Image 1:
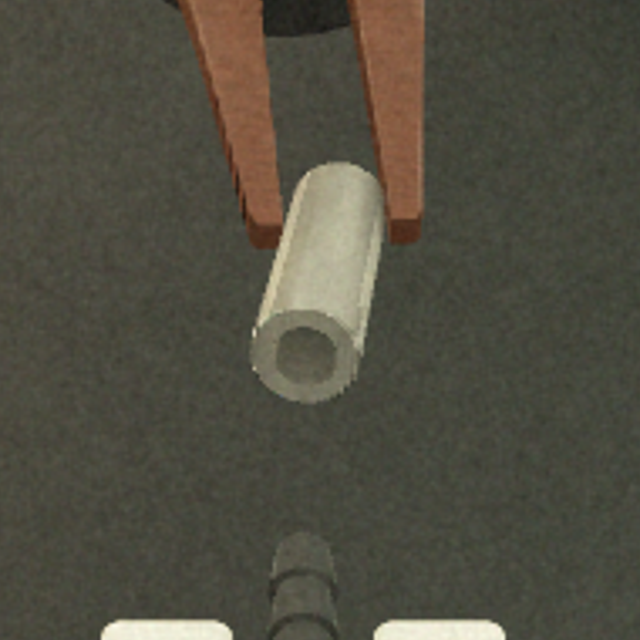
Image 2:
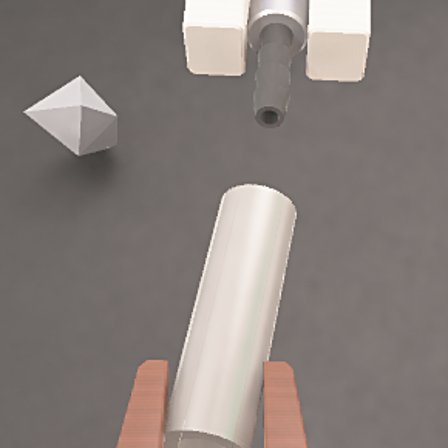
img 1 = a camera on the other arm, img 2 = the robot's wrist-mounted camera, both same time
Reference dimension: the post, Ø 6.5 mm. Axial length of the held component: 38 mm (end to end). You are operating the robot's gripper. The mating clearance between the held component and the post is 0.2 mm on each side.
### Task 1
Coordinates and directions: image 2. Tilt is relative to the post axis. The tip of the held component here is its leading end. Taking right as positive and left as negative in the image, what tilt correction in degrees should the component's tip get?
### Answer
-6°

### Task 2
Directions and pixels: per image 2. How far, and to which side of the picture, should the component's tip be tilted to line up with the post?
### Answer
6° to the left

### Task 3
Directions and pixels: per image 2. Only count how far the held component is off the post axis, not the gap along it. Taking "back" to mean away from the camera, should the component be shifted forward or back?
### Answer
back

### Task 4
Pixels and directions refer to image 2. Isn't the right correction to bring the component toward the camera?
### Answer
No

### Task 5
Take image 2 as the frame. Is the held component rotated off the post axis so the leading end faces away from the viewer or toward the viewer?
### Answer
Toward
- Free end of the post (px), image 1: [303, 552]
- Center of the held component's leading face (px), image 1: [304, 356]
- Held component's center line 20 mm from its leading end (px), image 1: [324, 272]
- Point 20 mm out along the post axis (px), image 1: [303, 422]
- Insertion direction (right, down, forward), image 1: [0.00, 0.65, -0.76]
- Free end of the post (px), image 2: [269, 117]
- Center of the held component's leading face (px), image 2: [259, 206]
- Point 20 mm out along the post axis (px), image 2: [262, 200]
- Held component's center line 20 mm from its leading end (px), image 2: [233, 322]
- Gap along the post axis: 25 mm
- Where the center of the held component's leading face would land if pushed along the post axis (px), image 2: [269, 98]
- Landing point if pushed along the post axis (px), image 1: [304, 517]

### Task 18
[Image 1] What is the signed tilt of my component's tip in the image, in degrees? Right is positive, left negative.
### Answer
-6°
